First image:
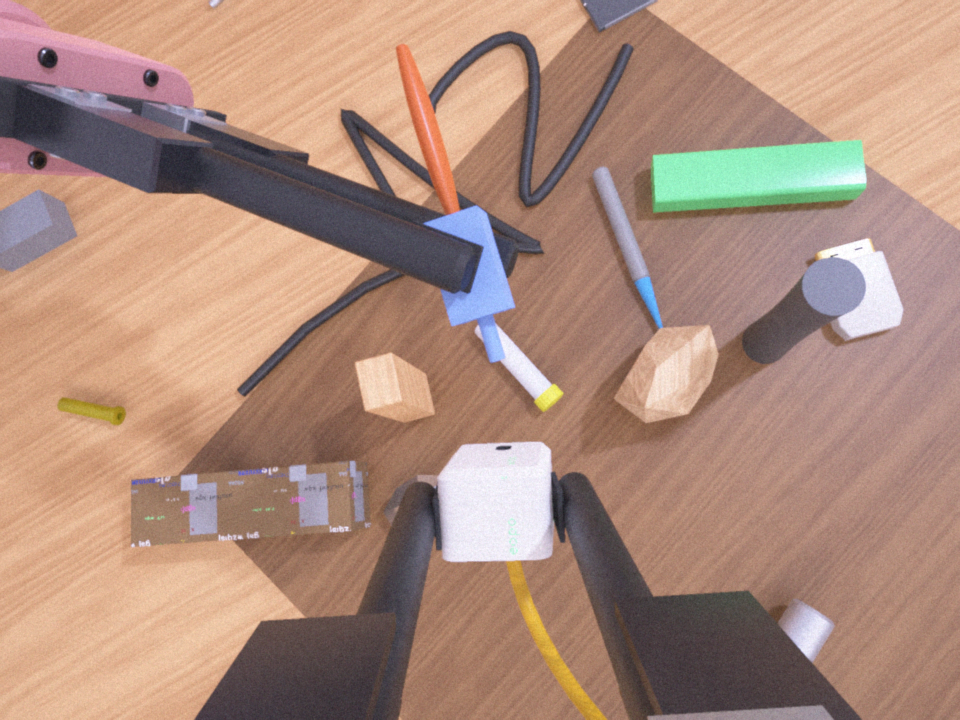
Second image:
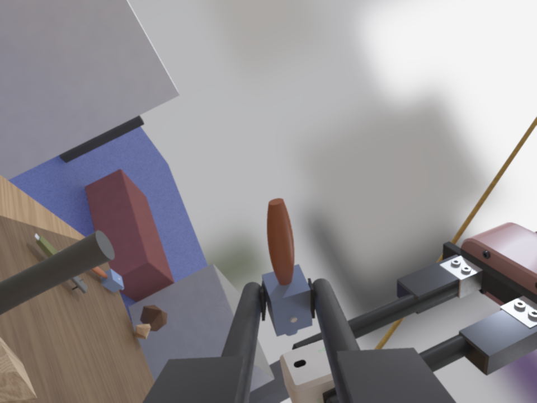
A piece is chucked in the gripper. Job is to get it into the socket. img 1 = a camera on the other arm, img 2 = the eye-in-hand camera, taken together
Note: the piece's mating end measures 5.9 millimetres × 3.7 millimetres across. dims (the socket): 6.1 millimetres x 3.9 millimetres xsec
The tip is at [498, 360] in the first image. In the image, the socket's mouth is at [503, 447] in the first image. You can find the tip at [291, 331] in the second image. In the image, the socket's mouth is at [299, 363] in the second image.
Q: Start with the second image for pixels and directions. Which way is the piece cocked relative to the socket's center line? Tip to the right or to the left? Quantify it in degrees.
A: 2° left
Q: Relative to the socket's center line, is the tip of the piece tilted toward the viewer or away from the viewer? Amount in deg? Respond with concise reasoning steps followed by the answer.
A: If it were straight, the piece would be seen about 46° from end-on
It's seen about 32° from end-on
Its rear end leans 46 - 32 = 14° toward the viewer, so its tip points away from the viewer
Answer: 14° away
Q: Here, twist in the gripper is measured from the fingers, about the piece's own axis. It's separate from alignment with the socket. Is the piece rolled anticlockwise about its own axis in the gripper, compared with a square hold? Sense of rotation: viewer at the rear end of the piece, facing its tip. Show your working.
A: Across its tip, its midline runs from [285, 333] to [297, 329]
Square in the fingers, that would run from [284, 332] to [297, 331]
So it's rolled about 15° anticlockwise
Answer: yes
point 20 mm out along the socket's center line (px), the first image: [498, 365]
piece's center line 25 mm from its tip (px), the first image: [467, 260]
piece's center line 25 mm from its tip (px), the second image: [287, 297]
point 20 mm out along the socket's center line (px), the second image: [294, 332]
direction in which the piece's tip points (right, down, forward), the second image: [0.09, 0.75, 0.65]
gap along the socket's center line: 21.1 mm
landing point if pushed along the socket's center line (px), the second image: [297, 364]
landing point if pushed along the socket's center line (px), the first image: [503, 446]
